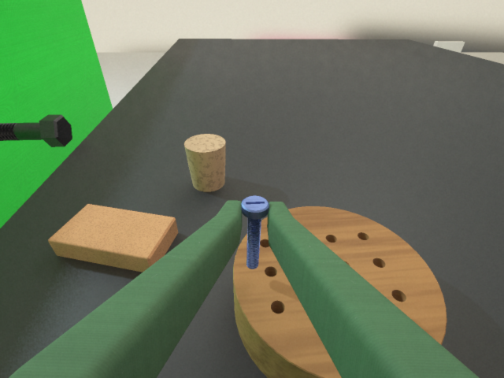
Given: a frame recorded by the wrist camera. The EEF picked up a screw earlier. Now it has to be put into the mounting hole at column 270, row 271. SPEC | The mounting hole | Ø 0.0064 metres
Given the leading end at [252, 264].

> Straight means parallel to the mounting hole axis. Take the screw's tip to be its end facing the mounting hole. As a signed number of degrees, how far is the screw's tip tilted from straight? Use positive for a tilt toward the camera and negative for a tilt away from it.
+3°
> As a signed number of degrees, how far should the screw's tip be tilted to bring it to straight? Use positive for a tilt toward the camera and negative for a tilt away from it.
-3°
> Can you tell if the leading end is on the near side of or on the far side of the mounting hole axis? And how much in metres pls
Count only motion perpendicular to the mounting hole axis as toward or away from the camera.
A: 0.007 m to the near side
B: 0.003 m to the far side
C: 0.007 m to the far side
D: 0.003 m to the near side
D
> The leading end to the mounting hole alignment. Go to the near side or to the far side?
far side
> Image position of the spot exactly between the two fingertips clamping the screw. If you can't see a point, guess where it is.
[254, 215]
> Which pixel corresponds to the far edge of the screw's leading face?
[252, 260]
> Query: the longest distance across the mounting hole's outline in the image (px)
13 px
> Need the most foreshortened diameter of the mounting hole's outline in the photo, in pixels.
10 px
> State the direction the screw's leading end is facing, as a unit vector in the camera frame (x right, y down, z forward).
[-0.03, 0.84, 0.55]
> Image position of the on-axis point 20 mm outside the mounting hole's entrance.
[273, 244]
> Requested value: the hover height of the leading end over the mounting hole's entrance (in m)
0.008 m
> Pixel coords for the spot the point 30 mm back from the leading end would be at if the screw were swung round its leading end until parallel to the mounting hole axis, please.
[253, 218]
